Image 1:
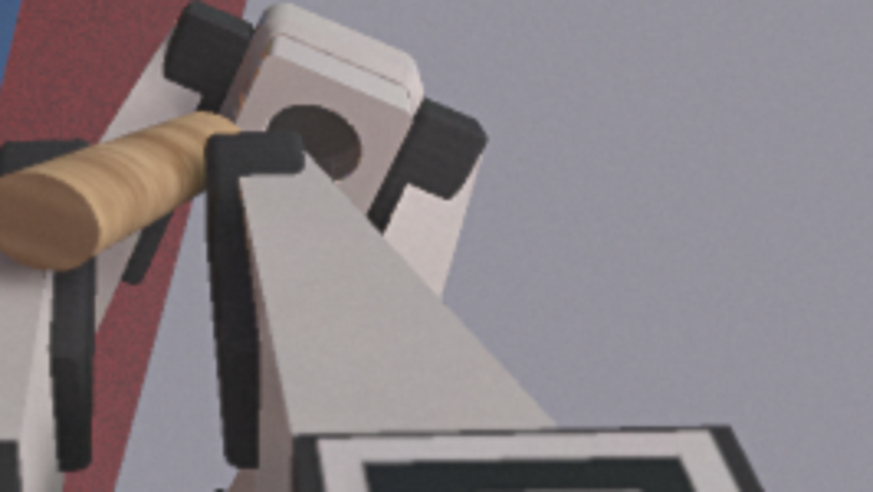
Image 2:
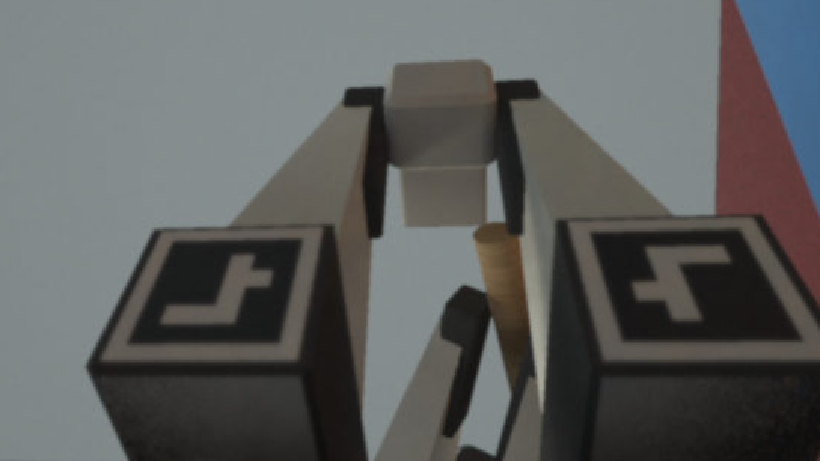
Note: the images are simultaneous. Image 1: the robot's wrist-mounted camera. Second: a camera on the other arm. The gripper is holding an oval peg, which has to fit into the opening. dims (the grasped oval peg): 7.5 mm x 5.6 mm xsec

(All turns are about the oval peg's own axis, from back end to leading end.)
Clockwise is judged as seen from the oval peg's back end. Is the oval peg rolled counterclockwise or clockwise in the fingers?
Clockwise
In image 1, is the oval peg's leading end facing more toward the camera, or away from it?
Away
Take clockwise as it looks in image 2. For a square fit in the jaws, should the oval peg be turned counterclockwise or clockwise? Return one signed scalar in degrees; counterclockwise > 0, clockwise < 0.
-20
